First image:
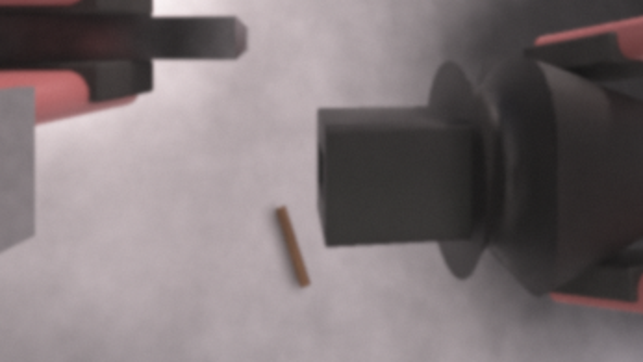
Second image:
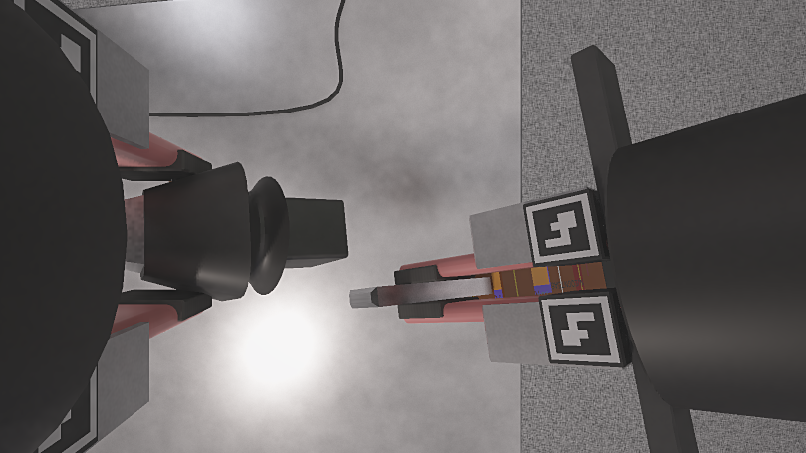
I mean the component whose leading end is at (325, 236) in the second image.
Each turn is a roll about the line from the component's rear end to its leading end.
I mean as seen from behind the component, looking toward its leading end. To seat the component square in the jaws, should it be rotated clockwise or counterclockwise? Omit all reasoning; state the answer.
clockwise

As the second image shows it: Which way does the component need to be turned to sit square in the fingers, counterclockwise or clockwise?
clockwise
